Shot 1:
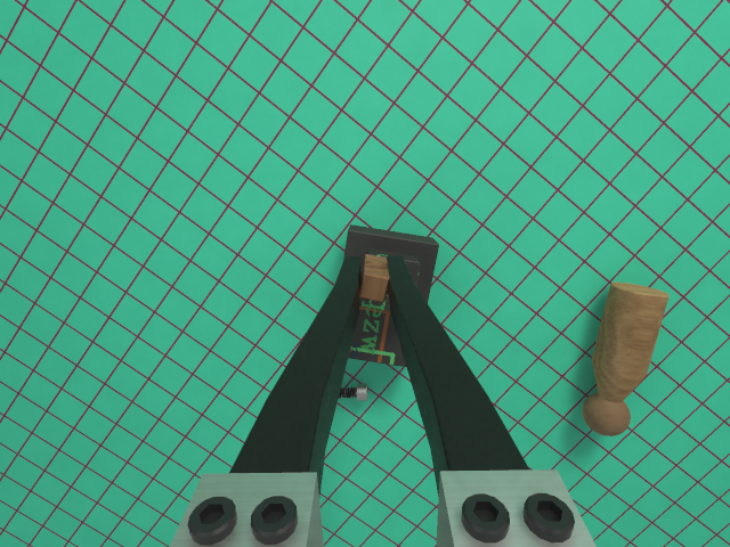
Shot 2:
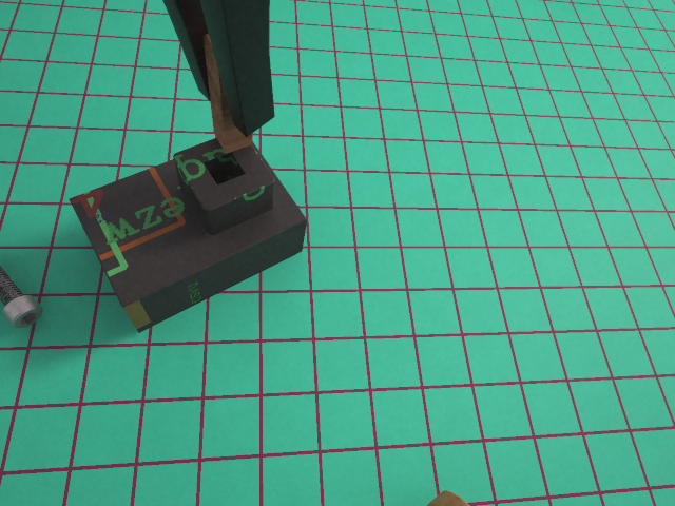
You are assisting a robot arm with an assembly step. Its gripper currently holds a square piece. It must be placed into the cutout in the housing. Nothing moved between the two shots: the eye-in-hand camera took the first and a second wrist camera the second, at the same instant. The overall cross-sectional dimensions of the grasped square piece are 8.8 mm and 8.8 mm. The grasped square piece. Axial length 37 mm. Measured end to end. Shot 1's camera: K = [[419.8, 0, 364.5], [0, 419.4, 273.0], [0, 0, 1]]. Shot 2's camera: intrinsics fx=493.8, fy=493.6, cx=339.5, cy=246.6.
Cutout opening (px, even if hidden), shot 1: (389, 284)
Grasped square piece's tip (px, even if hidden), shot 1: (373, 265)
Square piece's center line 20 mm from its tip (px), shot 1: (374, 276)
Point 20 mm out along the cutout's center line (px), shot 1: (391, 297)
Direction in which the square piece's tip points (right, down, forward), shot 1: [0.02, -0.22, 0.98]
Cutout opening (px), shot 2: (224, 167)
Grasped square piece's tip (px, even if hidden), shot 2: (233, 139)
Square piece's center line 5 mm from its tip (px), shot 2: (232, 129)
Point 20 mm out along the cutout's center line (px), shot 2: (219, 121)
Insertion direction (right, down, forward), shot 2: [-0.14, 0.47, 0.87]
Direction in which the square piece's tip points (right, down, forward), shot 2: [-0.14, 0.47, 0.87]
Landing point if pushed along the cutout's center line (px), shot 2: (233, 141)
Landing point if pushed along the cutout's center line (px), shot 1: (373, 265)
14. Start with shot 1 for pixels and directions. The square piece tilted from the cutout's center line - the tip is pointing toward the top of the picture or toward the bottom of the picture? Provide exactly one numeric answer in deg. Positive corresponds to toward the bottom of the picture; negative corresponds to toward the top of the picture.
0.0
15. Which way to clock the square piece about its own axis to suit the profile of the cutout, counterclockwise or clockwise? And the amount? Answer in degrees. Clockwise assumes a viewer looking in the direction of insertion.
Counterclockwise, 2.8°
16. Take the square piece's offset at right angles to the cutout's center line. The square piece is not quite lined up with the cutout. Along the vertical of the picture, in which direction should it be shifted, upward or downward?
Downward
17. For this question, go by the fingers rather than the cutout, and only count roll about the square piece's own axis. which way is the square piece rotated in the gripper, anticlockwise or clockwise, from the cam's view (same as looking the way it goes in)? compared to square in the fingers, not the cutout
clockwise
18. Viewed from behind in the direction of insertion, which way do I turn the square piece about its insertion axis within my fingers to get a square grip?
Anticlockwise
